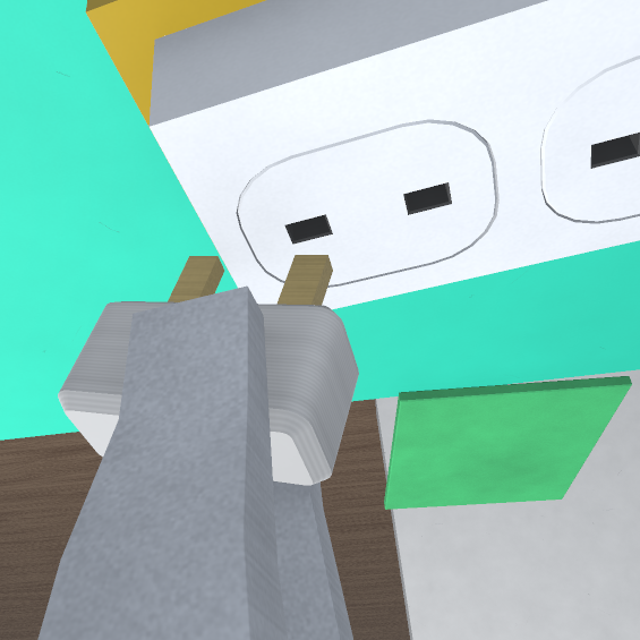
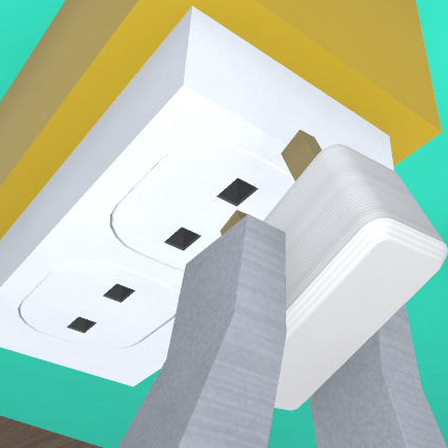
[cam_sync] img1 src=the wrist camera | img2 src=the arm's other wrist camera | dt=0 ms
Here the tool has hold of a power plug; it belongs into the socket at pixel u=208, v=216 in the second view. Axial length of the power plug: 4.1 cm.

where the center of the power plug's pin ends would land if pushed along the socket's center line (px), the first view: (258, 243)
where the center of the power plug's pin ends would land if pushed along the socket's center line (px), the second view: (265, 167)
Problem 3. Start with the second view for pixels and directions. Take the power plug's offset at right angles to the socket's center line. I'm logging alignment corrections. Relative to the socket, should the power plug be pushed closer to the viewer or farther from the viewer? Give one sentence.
It should be pushed farther from the viewer.
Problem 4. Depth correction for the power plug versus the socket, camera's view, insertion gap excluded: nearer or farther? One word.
farther
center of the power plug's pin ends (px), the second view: (264, 184)
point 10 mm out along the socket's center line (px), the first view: (374, 255)
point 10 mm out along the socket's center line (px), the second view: (206, 252)
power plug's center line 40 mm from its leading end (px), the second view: (331, 328)
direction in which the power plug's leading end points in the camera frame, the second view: [-0.30, -0.68, 0.67]
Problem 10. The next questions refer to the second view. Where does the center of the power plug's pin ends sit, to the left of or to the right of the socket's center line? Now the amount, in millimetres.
right, 11.9 mm
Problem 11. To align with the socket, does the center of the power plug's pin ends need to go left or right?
left
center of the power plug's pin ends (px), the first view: (259, 261)
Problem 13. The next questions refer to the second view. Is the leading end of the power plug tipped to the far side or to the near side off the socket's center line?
far side
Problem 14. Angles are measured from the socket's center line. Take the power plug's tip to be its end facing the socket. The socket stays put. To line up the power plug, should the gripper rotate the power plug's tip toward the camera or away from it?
Rotate the tip 11° toward the camera.
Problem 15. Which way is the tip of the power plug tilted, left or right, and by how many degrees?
Left, 16 degrees
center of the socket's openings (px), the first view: (367, 214)
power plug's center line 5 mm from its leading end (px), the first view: (251, 280)
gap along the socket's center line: 4.5 mm
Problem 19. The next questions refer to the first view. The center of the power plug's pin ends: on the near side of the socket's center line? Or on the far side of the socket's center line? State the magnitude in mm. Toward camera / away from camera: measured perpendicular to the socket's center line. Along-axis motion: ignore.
far side, 3.9 mm
